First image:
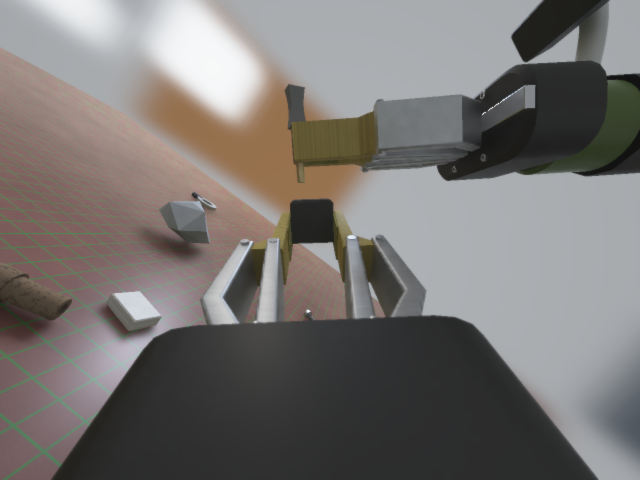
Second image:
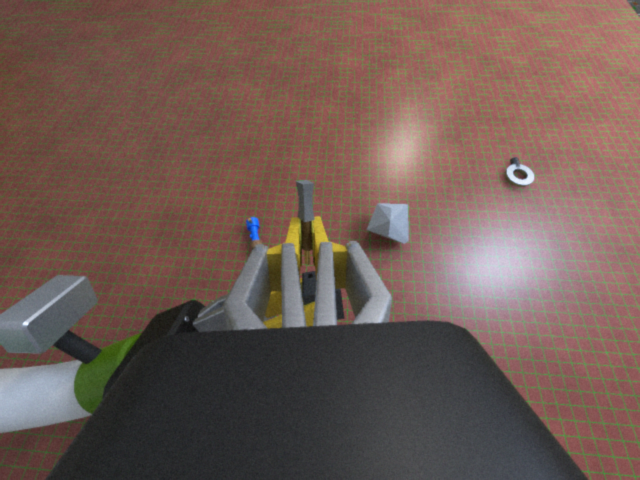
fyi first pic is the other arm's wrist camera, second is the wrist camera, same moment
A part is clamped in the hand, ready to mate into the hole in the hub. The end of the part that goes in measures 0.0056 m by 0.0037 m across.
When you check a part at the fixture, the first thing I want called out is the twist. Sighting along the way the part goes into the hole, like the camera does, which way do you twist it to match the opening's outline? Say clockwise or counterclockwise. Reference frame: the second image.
clockwise
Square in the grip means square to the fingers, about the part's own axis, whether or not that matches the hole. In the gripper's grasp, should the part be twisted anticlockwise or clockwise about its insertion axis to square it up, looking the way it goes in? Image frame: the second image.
Clockwise
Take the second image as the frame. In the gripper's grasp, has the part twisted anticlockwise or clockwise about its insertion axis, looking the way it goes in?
Anticlockwise
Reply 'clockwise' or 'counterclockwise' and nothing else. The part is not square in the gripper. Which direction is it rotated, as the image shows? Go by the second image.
counterclockwise
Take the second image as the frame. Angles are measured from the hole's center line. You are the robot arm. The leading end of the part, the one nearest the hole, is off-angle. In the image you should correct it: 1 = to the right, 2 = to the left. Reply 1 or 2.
1
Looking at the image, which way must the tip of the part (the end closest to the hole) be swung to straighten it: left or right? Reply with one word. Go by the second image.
right
